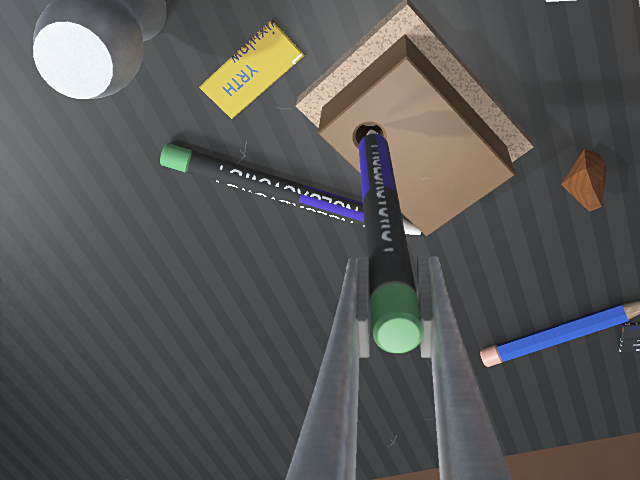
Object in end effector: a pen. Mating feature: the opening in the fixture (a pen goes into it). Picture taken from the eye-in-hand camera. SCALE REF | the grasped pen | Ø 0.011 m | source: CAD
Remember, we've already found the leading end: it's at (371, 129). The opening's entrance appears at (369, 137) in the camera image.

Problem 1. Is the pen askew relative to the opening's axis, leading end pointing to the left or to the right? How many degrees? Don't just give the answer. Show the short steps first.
Leading end at (371, 129)
50 mm back along its center line: (377, 179)
If it were straight, that would be at (369, 197)
The difference has a component of 8.1 px to the right
At about 3.04 px/mm, that's 8.1 / 3.04 = 2.7 mm
Its back end leans asin(2.7 / 50) = 3° that way, so its leading end points to the left
Answer: Left, 3°

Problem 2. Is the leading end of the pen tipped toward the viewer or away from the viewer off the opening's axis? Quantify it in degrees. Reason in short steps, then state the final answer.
Leading end at (371, 129)
50 mm back along its center line: (377, 179)
If it were straight, that would be at (369, 197)
The difference has a component of 16.8 px toward the viewer
At about 2.6 px/mm, that's 16.8 / 2.6 = 6.5 mm
Its back end leans asin(6.5 / 50) = 7° that way, so its leading end points away from the viewer
Answer: Away, 7°

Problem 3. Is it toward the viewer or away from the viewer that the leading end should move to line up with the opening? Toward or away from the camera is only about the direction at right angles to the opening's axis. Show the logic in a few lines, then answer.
Leading end at (371, 129), opening at (369, 137)
Gap along the axis ≈ 5.4 mm
Pushed straight in, it lands at (371, 123)
Its miss has a component of 13.4 px toward the viewer
Scale that way ≈ 2.26 px/mm
Offset = 13.4 / 2.26 = 5.9 mm
Answer: Away
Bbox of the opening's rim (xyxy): [355, 124, 383, 149]
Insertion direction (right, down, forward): [0.08, -0.58, 0.81]
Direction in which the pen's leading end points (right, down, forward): [0.02, -0.47, 0.88]
